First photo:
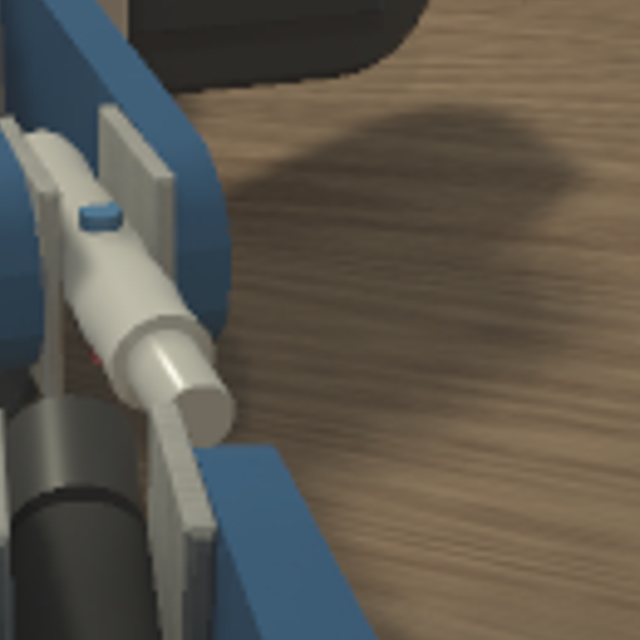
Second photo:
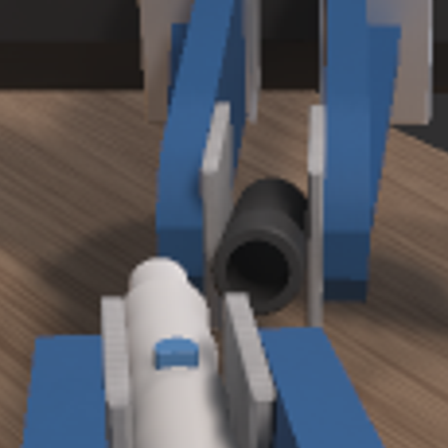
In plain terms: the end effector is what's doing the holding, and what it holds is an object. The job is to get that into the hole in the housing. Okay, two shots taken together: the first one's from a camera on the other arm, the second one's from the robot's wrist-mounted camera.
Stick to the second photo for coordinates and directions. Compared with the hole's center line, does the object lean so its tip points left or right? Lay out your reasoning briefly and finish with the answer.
Tip at (158, 285)
30 mm back along its center line: (180, 437)
If it were straight, that would be at (103, 381)
The difference has a component of 77.1 px right
At about 13.43 px/mm, that's 77.1 / 13.43 = 5.7 mm
Its rear end leans asin(5.7 / 30) = 11° that way, so its tip points left
Answer: left

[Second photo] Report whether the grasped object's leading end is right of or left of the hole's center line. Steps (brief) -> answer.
Tip at (158, 285), hole at (257, 271)
Gap along the axis ≈ 3.0 mm
Pushed straight in, it lands at (162, 278)
Its miss has a component of 94.8 px left
Scale that way ≈ 10.23 px/mm
Offset = 94.8 / 10.23 = 9.3 mm
Answer: left

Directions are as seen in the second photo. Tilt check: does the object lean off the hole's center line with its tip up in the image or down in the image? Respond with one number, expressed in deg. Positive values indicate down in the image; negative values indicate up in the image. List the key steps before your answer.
Tip at (158, 285)
30 mm back along its center line: (180, 437)
If it were straight, that would be at (103, 381)
The difference has a component of 55.4 px down in the image
At about 12.74 px/mm, that's 55.4 / 12.74 = 4.3 mm
Its rear end leans asin(4.3 / 30) = 8° that way, so its tip points up in the image
Answer: -8

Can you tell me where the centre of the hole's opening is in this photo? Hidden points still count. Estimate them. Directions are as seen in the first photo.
(67, 443)

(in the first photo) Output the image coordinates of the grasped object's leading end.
(197, 419)

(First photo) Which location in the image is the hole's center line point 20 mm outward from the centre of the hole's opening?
(51, 273)

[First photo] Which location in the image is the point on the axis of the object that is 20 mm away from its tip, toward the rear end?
(118, 293)

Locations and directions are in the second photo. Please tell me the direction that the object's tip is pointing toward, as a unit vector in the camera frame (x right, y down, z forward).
[0.00, -0.32, 0.95]

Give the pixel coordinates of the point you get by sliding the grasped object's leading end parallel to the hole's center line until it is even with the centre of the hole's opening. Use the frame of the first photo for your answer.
(202, 447)

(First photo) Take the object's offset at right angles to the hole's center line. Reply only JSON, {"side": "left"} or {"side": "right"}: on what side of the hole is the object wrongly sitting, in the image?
{"side": "right"}

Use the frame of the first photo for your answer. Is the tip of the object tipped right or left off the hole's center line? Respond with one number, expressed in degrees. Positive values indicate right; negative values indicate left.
12

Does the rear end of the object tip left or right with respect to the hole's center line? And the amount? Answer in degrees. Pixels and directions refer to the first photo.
left, 12°
